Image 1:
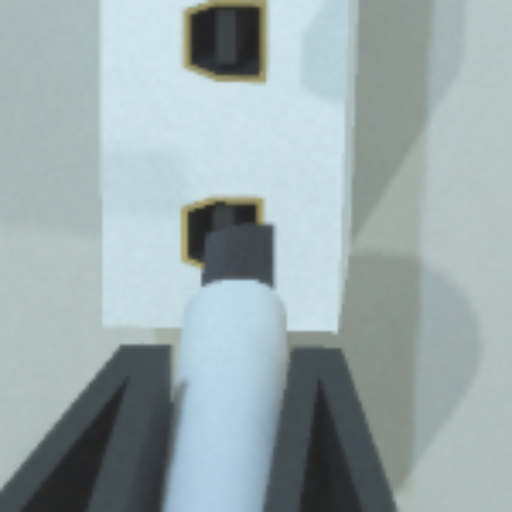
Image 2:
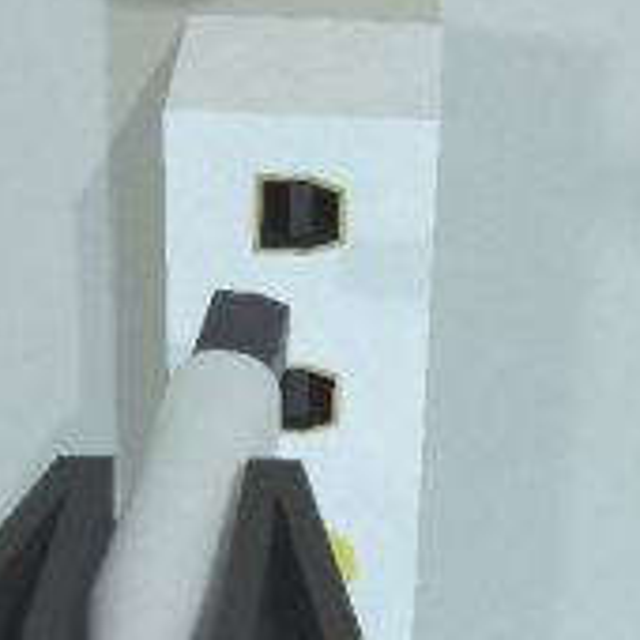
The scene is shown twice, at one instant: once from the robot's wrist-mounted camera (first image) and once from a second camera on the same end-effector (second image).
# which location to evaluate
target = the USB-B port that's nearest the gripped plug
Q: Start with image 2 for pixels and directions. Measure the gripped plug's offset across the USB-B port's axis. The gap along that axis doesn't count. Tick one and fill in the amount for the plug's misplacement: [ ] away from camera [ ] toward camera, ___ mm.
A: Away from camera, 5 mm

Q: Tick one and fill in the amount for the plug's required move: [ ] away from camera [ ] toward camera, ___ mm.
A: Toward camera, 5 mm

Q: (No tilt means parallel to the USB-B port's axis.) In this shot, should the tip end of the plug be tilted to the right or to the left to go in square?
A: It should be tilted to the left.

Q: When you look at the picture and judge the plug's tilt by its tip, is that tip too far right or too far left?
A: The tip is too far right.

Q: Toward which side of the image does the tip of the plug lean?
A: Right

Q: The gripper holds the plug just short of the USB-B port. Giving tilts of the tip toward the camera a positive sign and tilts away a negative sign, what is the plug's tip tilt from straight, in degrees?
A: -4°

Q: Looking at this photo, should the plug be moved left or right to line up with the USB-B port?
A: It should be moved right.
